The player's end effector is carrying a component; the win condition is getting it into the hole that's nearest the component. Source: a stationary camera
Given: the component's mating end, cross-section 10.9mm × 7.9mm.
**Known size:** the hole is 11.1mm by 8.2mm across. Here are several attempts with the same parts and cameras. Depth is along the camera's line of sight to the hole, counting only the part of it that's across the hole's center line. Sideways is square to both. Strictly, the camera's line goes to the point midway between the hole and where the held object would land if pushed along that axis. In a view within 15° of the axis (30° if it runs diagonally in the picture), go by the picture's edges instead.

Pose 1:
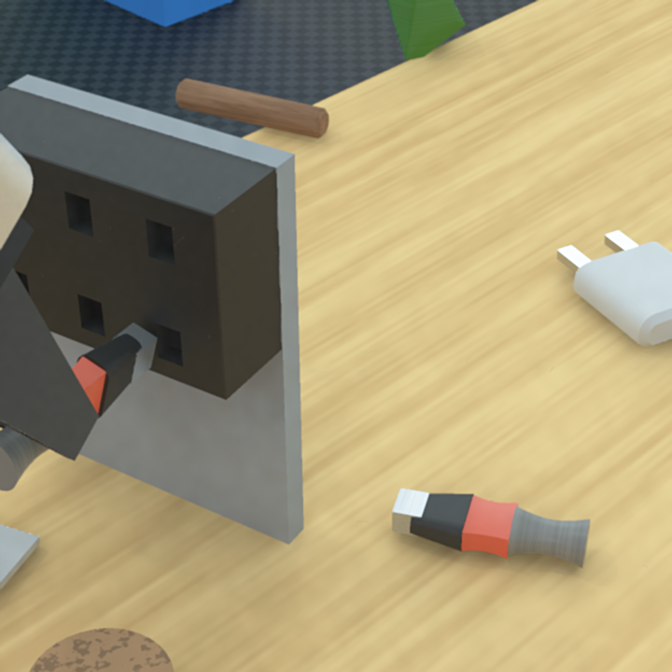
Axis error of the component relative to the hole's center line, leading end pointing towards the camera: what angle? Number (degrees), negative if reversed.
-0.4

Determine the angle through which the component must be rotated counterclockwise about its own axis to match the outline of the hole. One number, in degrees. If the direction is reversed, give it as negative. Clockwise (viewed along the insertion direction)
16.3

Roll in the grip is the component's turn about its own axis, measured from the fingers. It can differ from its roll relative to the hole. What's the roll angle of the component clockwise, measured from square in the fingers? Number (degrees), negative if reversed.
16.3

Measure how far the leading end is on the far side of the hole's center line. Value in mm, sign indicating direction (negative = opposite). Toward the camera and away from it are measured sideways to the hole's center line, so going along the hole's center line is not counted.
5.6
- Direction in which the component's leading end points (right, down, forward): [0.52, -0.49, 0.70]
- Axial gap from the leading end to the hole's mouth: 2.1 mm

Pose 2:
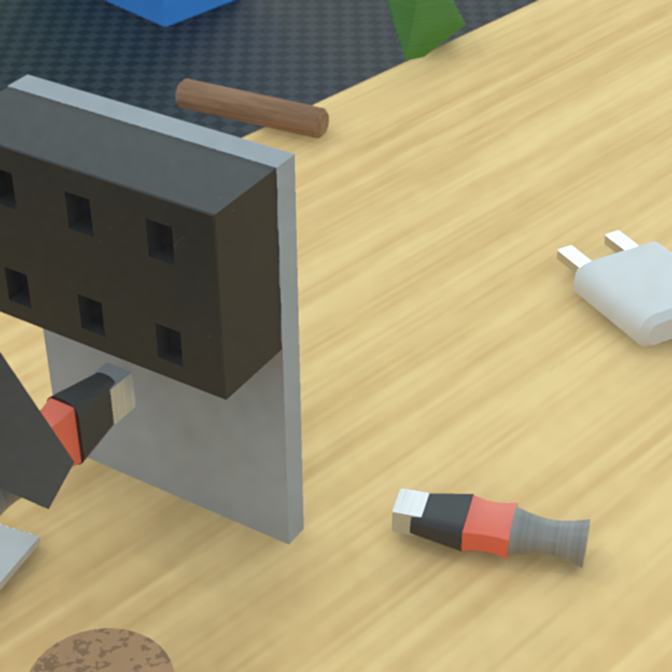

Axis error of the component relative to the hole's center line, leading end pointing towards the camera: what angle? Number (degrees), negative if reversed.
0.0

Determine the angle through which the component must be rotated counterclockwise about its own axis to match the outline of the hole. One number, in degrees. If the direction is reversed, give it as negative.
0.0

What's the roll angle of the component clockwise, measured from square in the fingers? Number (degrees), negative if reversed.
0.0

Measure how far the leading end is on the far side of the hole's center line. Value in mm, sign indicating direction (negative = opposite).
0.0
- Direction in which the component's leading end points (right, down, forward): [0.53, -0.50, 0.69]
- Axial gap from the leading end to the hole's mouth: 19.6 mm

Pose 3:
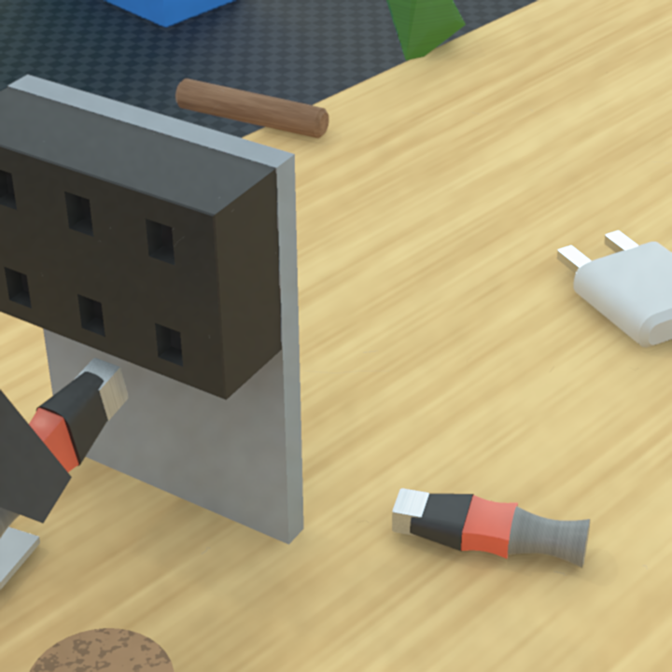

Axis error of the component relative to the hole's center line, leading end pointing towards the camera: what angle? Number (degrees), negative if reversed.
6.8

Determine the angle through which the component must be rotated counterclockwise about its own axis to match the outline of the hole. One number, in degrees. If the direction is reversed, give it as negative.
0.0

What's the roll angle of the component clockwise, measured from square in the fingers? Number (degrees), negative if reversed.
0.9

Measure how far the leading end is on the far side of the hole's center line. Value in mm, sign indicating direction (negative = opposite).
-3.7
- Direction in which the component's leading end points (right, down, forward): [0.50, -0.64, 0.59]
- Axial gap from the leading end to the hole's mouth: 23.2 mm
